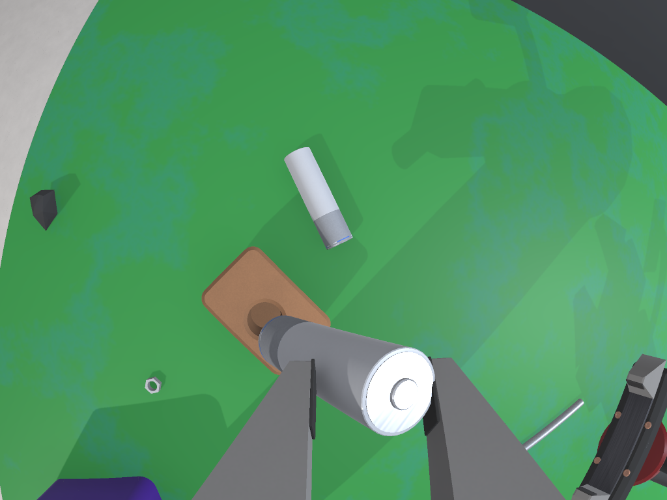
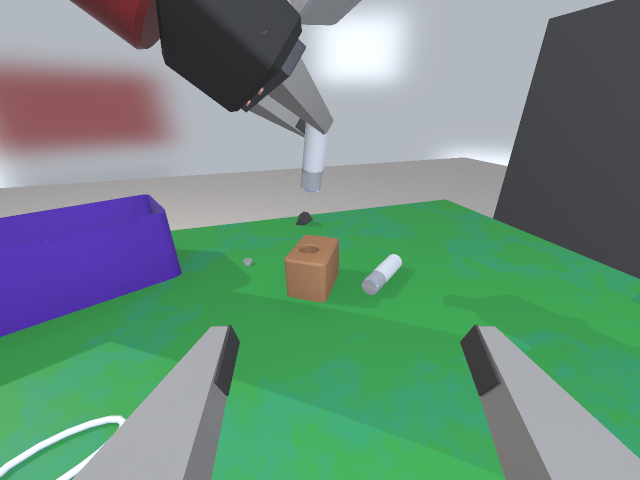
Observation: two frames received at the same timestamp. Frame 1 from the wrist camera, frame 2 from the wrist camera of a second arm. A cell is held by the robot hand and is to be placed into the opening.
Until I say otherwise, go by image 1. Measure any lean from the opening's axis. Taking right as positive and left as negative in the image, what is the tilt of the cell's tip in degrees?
-18.0°
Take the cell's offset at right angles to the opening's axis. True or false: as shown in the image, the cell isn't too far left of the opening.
True
